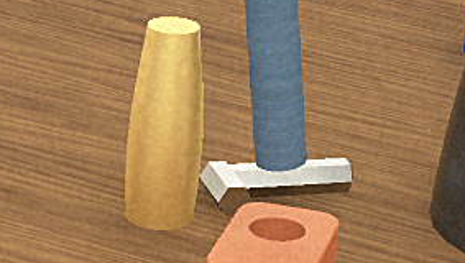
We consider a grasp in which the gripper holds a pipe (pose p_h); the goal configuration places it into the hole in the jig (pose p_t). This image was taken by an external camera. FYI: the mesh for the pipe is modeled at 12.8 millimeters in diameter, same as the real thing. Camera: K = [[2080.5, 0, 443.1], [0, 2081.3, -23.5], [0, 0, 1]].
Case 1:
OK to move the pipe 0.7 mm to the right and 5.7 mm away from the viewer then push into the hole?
No. That move goes the wrong way. Tilt the pipe's top 8.0° to the right and 3.3° away from the viewer, pivoting on its tip. Shift the pipe 0.7 mm to the right and 5.7 mm toward the viewer. Then guide it straight in.
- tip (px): (281, 160)
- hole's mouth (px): (277, 229)
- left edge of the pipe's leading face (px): (255, 161)
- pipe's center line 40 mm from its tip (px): (271, 8)
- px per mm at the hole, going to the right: 4.1
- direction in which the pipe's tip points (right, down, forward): [0.03, 0.94, 0.35]
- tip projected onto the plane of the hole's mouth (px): (275, 219)
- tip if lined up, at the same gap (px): (283, 169)
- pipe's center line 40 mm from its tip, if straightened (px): (295, 6)
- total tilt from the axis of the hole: 8.6°
